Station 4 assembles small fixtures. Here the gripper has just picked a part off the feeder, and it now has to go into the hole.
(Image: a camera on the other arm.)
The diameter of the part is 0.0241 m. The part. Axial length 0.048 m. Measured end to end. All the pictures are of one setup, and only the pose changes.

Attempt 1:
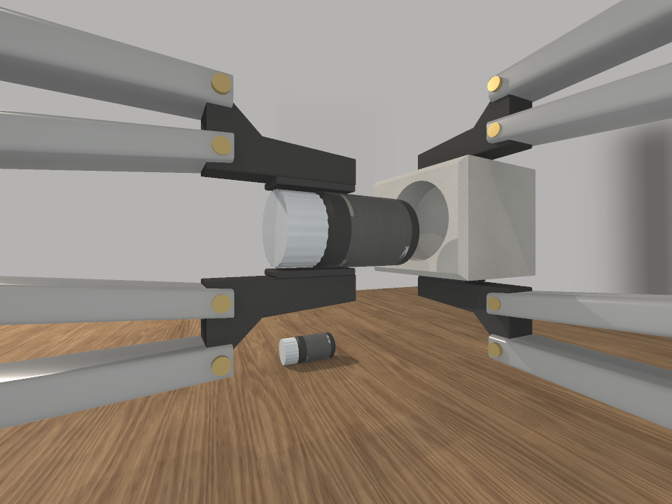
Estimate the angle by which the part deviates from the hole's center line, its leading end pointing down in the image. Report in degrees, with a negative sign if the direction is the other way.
0
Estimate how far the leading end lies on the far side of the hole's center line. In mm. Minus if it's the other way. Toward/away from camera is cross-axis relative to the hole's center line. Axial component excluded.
-2.4

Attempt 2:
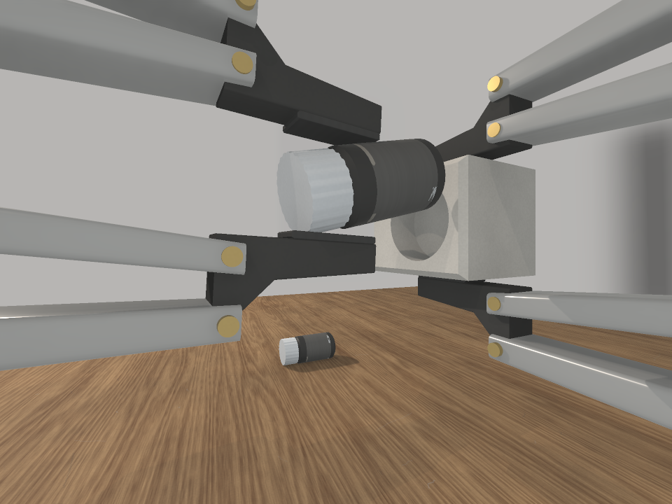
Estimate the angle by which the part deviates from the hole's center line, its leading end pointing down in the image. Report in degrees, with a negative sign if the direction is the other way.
-13
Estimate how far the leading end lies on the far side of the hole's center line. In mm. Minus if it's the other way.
-8.4

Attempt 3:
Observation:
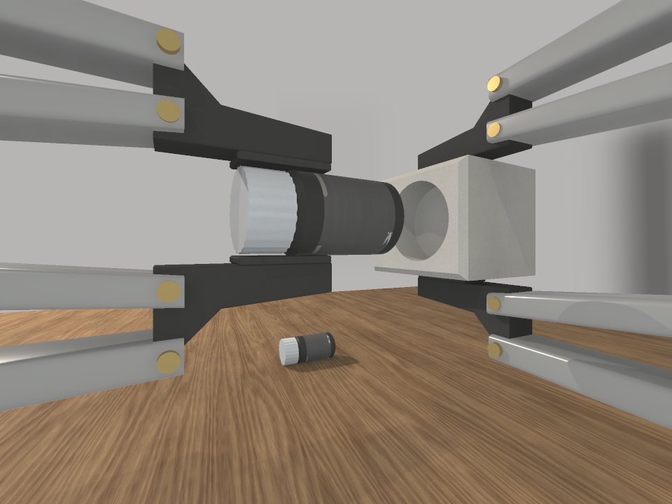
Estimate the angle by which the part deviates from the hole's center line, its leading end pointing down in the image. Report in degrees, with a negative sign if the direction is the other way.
0
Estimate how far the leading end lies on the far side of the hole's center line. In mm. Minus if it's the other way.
-6.9

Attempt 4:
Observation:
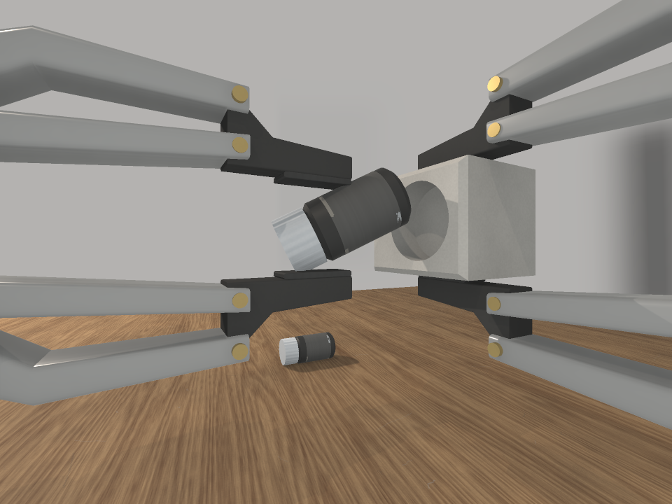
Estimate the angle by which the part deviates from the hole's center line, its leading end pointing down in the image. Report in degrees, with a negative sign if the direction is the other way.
-29
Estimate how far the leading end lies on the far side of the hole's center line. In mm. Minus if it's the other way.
5.4

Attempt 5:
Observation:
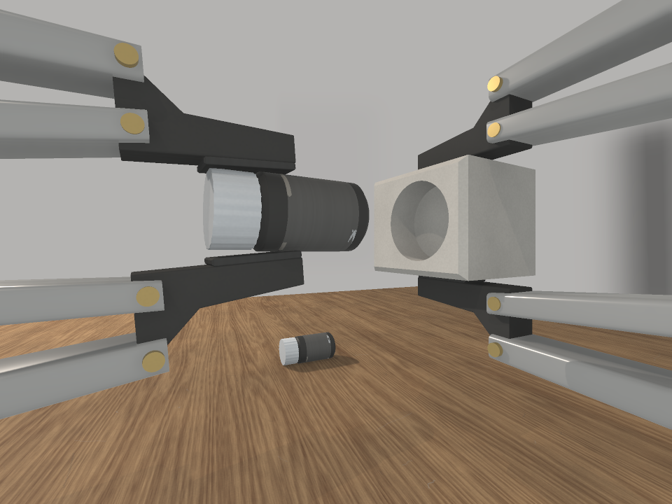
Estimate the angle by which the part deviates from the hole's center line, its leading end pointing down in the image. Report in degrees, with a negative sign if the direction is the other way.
0
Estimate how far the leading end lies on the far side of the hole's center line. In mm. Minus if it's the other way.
3.2

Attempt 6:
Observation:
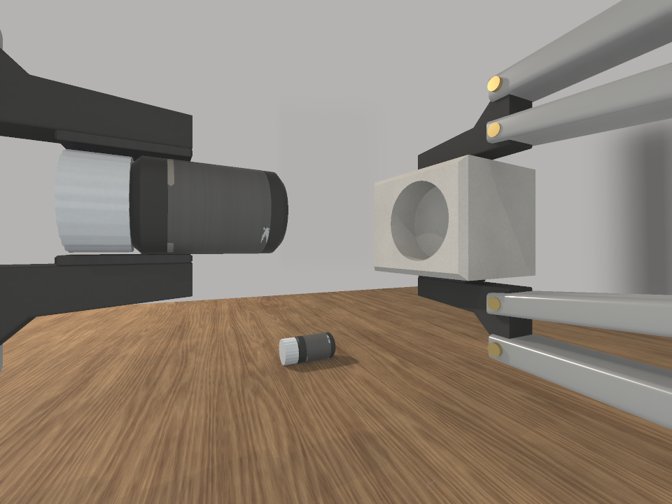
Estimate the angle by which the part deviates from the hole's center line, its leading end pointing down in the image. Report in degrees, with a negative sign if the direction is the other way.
0
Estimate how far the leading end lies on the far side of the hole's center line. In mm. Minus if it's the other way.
0.0

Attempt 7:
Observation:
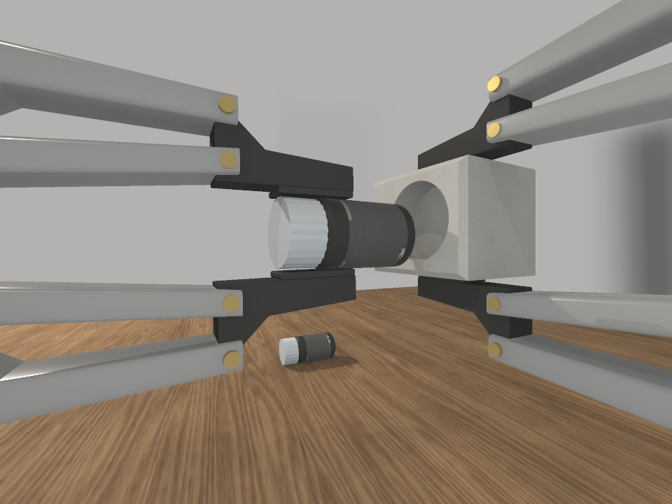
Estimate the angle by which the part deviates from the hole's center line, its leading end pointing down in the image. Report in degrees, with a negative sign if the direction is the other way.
0
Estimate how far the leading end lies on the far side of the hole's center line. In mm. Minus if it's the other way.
2.8

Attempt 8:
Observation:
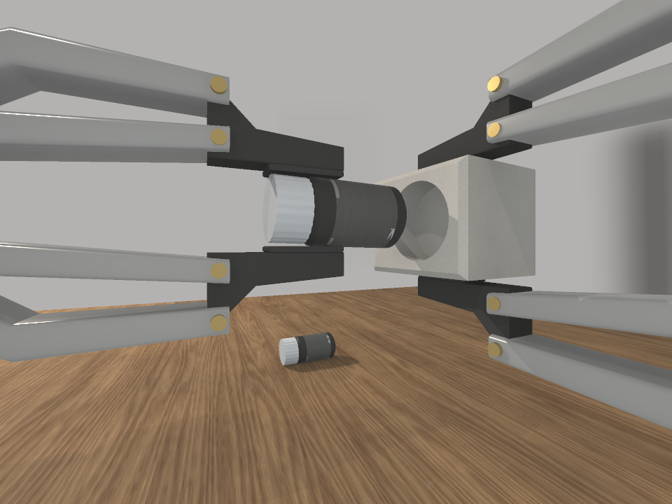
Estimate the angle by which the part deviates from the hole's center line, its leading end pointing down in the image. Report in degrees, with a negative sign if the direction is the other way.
1
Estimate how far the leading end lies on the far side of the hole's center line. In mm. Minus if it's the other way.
5.7
